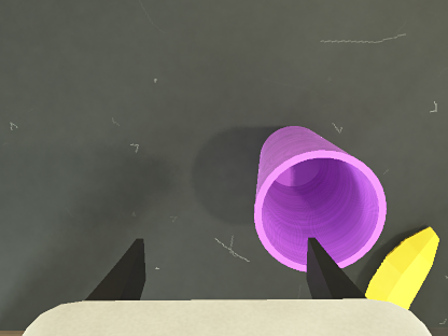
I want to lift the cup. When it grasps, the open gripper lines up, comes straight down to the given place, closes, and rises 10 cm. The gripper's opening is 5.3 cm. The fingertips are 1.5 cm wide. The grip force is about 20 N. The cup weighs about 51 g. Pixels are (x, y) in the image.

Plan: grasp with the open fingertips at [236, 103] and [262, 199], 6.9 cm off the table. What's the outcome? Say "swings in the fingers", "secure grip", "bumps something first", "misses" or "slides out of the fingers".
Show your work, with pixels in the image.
Way in: a finger hits the cup at [255, 221].
Answer: bumps something first
